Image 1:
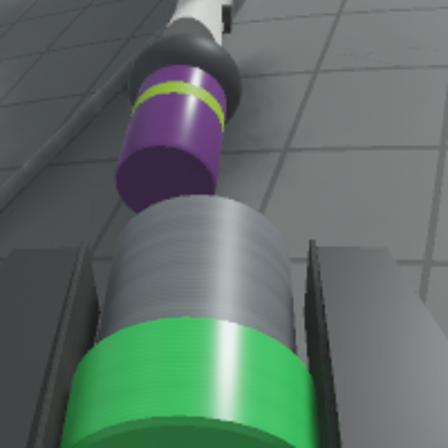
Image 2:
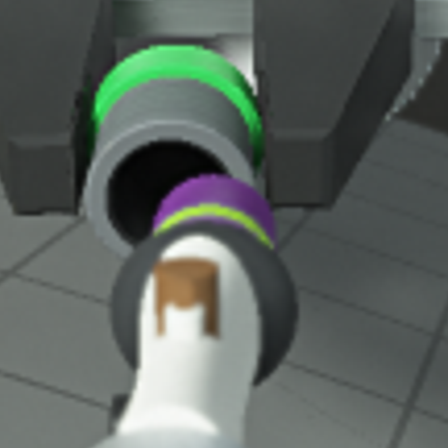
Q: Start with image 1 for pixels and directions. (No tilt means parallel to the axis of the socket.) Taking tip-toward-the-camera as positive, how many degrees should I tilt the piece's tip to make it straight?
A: 4 degrees

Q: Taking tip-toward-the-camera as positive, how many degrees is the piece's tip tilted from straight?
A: -4 degrees

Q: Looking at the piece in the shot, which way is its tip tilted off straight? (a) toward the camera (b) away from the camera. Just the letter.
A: b

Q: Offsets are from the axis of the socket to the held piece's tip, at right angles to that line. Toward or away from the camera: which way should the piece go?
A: Away from the camera

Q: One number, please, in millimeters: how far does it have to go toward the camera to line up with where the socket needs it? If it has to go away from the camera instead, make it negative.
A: -0.7 mm

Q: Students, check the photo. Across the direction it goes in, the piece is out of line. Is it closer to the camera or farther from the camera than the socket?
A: Closer

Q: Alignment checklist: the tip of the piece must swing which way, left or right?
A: right

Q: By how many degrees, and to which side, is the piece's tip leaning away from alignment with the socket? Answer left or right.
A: 2 degrees, left

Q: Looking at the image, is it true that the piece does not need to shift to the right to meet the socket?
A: No

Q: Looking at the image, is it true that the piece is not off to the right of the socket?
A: Yes

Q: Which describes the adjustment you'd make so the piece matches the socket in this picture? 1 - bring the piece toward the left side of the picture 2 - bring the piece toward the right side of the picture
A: 2
